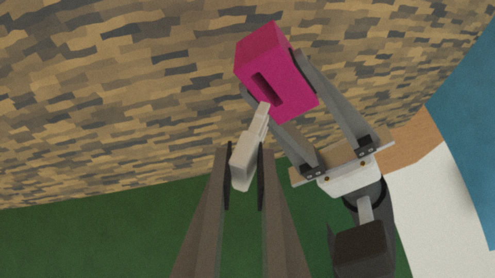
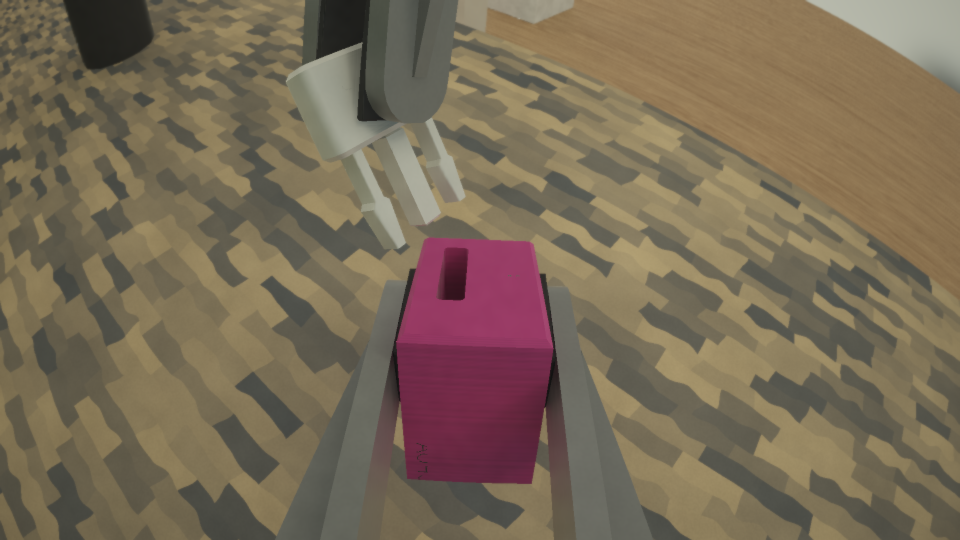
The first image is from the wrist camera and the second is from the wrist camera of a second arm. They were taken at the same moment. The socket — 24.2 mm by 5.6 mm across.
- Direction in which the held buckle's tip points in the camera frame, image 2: [0.37, 0.84, 0.39]
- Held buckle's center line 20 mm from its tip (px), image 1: [251, 148]
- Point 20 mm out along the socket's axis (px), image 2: [455, 182]

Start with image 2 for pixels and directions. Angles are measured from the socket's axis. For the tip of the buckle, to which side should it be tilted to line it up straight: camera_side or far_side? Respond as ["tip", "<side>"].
["tip", "far_side"]
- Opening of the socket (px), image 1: [267, 90]

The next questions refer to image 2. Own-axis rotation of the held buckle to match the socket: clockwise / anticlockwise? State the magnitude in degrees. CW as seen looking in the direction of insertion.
37° anticlockwise

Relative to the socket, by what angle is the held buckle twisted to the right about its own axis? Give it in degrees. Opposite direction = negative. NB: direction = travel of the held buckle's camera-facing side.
-37
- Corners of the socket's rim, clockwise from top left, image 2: [444, 247], [468, 248], [464, 300], [435, 299]
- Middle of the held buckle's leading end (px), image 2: [426, 221]
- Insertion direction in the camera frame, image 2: [-0.03, 0.89, 0.45]

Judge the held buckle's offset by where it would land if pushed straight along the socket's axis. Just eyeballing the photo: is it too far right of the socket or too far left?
It's too far left.
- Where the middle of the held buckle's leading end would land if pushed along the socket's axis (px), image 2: [427, 279]

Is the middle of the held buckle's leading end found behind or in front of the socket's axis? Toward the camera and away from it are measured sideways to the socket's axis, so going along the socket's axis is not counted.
In front

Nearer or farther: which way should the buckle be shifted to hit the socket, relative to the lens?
Farther

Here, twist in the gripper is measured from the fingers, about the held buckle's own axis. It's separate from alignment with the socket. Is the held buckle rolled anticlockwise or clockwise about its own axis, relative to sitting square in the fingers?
Anticlockwise
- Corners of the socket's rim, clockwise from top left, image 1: [249, 76], [259, 71], [284, 103], [275, 107]
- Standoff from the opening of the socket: 13.1 mm
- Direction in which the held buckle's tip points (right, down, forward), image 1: [0.35, -0.78, 0.51]
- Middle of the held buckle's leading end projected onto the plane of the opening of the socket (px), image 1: [263, 100]
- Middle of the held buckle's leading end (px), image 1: [264, 115]
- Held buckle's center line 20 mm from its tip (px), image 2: [384, 129]
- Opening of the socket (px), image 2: [453, 271]
